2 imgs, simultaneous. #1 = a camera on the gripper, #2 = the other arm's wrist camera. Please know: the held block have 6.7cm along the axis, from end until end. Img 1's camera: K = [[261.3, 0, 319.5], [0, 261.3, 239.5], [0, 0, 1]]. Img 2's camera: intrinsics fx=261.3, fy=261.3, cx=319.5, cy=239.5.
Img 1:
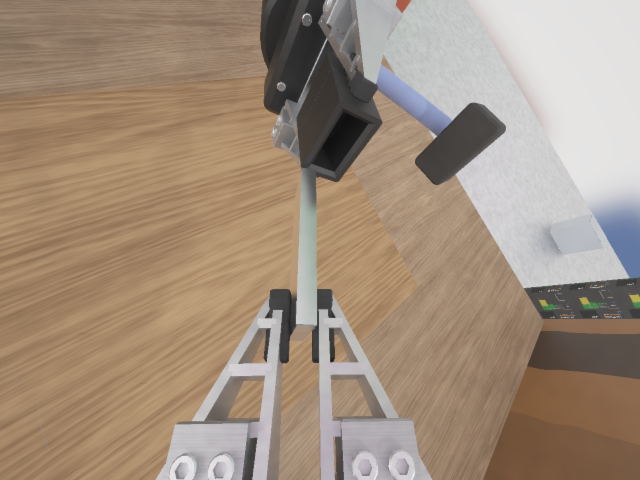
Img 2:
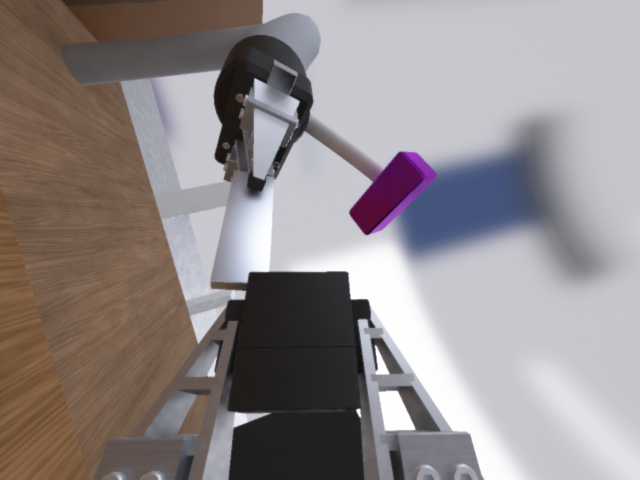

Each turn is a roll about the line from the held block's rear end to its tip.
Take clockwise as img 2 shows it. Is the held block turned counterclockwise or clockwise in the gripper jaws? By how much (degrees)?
counterclockwise, 12 degrees
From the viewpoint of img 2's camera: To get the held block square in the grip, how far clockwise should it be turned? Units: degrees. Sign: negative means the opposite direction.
12
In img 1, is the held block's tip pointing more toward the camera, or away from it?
away
